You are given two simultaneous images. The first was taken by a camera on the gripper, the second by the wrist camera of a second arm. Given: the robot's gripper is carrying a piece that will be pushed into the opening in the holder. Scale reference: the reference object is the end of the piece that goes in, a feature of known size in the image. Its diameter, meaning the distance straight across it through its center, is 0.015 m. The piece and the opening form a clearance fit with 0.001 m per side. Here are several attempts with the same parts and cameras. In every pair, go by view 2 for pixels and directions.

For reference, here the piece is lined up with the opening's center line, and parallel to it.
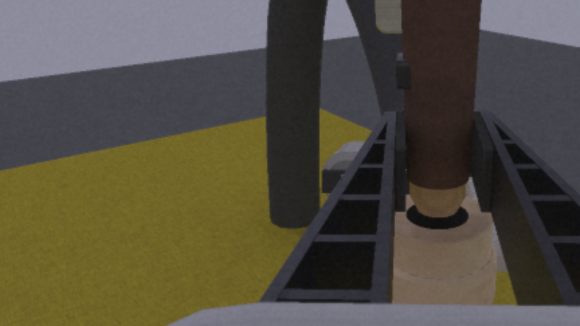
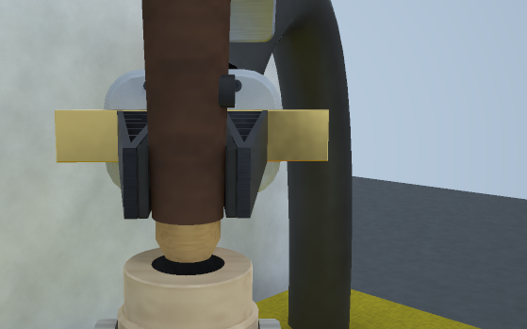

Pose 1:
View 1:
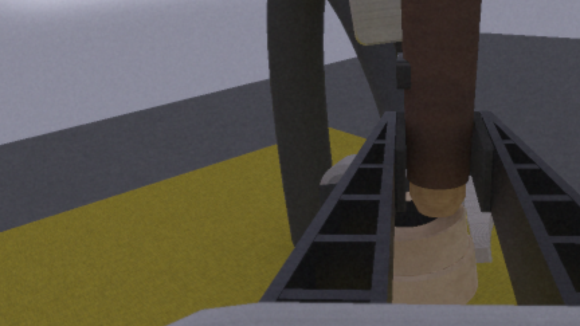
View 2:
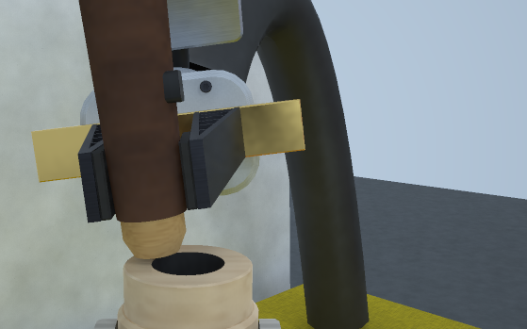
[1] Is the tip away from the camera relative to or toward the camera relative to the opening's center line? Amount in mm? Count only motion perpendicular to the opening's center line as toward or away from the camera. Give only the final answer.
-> 3.0 mm away
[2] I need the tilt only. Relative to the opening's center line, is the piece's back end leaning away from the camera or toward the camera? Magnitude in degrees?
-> 2 degrees away
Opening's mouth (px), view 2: (188, 263)
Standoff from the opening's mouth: 1.9 mm
